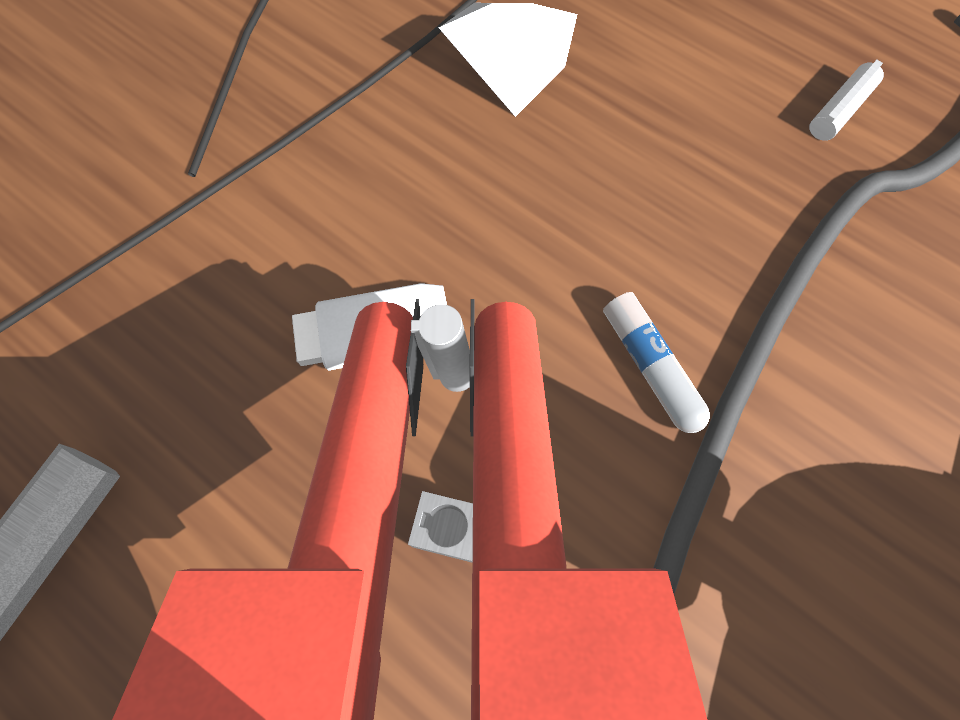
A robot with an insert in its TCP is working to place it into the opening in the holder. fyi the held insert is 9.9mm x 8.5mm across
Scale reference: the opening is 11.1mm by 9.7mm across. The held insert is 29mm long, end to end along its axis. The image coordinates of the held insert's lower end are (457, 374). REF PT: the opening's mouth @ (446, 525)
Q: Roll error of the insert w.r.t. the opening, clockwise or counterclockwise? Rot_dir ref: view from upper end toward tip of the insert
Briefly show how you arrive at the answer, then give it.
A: Across its tip, its midline runs from (436, 375) to (478, 374)
Matched to the opening, that would run from (437, 370) to (478, 378)
So it's rolled about 14° counterclockwise
So: Counterclockwise
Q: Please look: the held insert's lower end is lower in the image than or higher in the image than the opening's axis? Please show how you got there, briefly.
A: Tip at (457, 374), opening at (446, 525)
Gap along the axis ≈ 13.3 mm
Pushed straight in, it lands at (459, 391)
Its miss has a component of 134.2 px toward the top of the picture
Scale that way ≈ 4.05 px/mm
Offset = 134.2 / 4.05 = 33.1 mm
So: Higher
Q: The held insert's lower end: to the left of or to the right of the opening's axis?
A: Right
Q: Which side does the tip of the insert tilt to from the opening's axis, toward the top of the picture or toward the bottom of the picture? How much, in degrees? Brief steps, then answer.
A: Tip at (457, 374)
20 mm back along its center line: (446, 342)
If it were straight, that would be at (454, 343)
The difference has a component of 1.8 px toward the top of the picture
At about 4.56 px/mm, that's 1.8 / 4.56 = 0.4 mm
Its upper end leans asin(0.4 / 20) = 1° that way, so its tip points toward the bottom of the picture
So: Down, 1°
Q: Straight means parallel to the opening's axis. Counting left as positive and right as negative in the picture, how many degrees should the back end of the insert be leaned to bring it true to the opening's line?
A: -5°
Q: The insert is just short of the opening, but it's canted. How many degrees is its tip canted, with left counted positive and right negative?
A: -5°
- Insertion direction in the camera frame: [0.00, 0.34, 0.94]
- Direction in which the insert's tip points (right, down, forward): [0.09, 0.35, 0.93]
